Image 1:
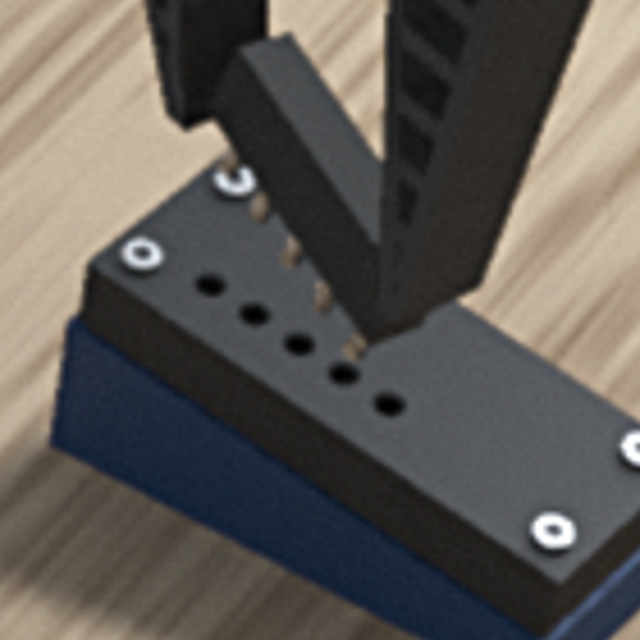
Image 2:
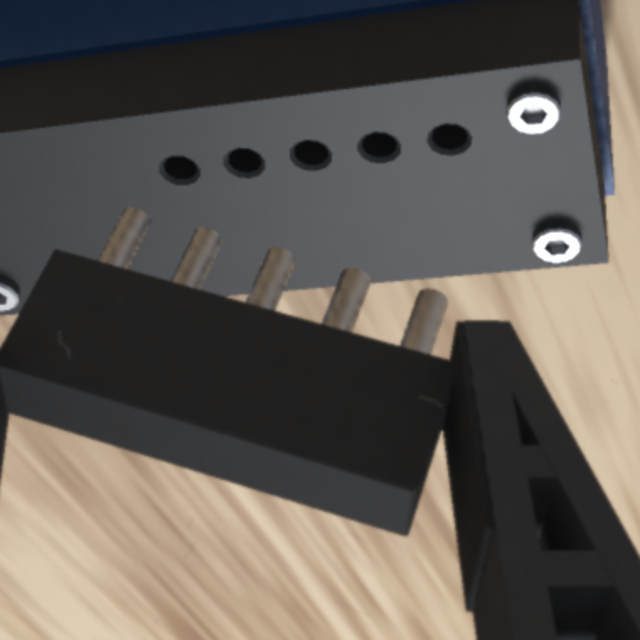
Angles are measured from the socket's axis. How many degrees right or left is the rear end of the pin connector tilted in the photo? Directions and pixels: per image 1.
11° right.
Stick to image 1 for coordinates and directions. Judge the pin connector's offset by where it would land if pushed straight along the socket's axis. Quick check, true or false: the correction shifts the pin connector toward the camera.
False
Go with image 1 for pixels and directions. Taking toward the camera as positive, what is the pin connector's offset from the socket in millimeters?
5.0 mm
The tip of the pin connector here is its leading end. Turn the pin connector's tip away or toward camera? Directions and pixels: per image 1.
toward
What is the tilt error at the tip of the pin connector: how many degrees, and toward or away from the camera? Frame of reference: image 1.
7° away from the camera
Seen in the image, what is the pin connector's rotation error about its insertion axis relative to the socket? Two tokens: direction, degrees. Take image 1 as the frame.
clockwise 16
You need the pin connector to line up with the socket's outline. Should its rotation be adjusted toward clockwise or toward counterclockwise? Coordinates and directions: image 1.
It should be adjusted toward counterclockwise.
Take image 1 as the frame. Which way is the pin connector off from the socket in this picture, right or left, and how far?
Left, 3.4 mm
